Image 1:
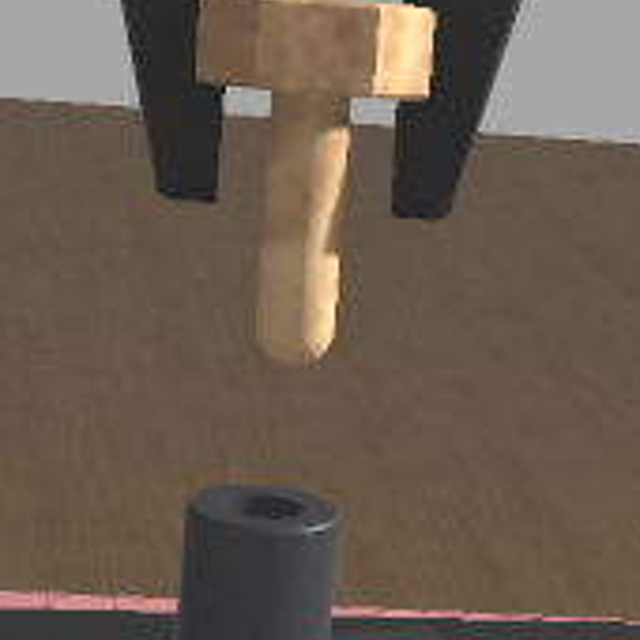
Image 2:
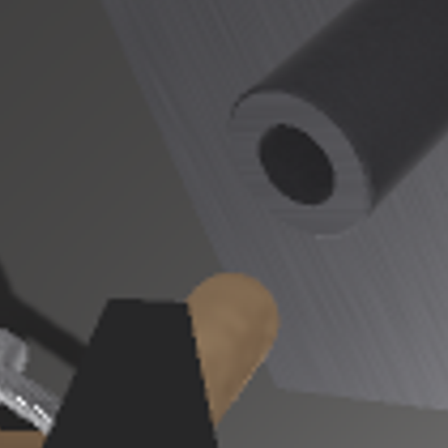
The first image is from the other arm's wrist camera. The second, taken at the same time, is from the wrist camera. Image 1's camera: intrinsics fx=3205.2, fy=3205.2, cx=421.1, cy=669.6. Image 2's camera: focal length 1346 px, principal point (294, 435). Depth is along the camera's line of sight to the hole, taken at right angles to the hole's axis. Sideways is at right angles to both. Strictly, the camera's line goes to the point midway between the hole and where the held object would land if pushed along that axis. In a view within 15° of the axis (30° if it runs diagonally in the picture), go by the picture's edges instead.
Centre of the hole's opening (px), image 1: (263, 506)
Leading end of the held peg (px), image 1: (292, 365)
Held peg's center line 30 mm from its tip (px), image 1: (314, 45)
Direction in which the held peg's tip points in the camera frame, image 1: [-0.08, 0.98, 0.20]
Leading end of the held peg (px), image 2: (253, 291)
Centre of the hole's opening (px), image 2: (296, 165)
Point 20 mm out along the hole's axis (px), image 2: (149, 302)
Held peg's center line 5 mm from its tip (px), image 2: (223, 331)
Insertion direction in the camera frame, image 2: [0.56, -0.63, 0.53]
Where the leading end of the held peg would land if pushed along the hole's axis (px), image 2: (340, 204)
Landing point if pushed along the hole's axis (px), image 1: (280, 493)
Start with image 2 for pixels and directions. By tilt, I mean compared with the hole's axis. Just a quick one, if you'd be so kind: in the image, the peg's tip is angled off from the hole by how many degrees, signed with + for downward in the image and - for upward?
-7°
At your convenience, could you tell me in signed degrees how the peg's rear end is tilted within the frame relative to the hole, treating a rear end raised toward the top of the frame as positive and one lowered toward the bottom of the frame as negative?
-7°
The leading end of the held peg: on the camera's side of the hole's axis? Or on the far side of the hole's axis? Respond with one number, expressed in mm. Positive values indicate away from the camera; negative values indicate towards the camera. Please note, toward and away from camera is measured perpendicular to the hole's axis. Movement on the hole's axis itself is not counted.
-0.8
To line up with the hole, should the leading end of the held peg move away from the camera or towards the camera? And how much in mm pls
Away, 0.8 mm
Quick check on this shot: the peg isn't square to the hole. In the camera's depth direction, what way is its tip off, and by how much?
Away from the camera, 4°
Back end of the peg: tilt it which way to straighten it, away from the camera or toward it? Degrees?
Away from the camera, 4°
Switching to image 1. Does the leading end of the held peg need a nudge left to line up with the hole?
Yes
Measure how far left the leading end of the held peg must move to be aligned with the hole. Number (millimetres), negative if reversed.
1.6
